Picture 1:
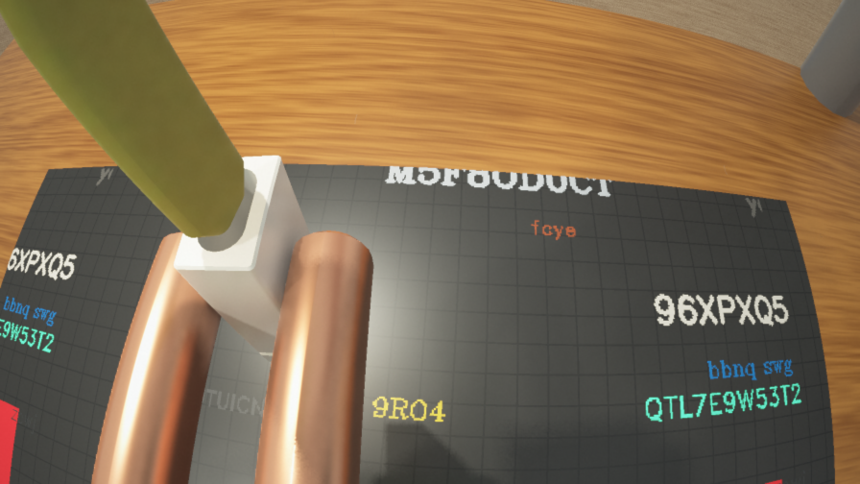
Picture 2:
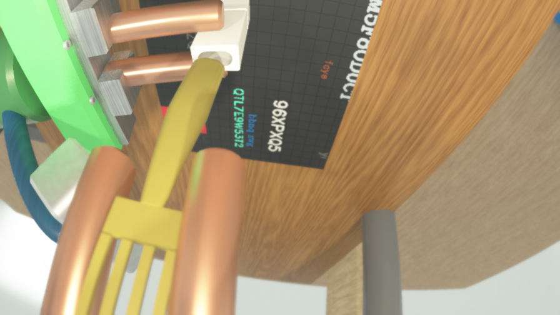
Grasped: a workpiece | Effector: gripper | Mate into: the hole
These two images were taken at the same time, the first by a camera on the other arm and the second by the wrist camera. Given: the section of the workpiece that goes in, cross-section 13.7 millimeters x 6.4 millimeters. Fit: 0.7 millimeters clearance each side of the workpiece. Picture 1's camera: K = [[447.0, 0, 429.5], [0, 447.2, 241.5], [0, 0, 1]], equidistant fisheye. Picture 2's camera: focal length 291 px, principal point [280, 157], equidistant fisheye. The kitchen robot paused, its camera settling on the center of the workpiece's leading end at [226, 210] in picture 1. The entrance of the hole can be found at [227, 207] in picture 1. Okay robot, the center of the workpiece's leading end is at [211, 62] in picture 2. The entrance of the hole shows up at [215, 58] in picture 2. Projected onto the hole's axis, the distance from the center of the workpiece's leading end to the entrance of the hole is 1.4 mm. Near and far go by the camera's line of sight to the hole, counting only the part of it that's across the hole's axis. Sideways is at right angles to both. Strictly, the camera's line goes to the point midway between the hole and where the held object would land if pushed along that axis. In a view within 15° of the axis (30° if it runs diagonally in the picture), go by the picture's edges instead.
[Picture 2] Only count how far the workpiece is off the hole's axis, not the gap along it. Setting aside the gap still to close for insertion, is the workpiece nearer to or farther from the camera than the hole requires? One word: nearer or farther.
farther
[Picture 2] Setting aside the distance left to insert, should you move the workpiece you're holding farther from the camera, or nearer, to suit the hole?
Nearer
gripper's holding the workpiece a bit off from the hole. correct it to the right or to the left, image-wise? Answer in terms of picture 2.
to the right
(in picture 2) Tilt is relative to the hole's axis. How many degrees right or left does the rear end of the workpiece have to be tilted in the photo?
4° right.
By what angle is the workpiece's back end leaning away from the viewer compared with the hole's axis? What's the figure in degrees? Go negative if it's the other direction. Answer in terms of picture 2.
-6
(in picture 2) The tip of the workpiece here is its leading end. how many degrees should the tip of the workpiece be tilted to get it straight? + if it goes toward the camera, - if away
+6°
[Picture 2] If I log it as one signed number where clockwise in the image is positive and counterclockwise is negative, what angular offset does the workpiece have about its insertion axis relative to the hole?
13°
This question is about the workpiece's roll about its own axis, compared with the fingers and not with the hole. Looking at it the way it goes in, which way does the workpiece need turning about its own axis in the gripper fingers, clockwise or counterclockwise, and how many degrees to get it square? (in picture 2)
13° counterclockwise
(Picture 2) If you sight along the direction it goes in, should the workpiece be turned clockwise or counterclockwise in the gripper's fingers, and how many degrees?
Counterclockwise, 13 degrees
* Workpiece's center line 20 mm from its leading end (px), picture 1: [148, 110]
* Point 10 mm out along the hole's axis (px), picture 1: [201, 161]
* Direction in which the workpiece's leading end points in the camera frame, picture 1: [0.12, 0.50, 0.86]
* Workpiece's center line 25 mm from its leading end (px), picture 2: [195, 95]
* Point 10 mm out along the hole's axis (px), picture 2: [210, 72]
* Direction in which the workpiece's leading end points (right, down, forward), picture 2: [0.03, -0.72, 0.70]
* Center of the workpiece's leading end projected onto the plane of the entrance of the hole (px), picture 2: [211, 60]
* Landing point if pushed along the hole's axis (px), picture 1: [229, 216]
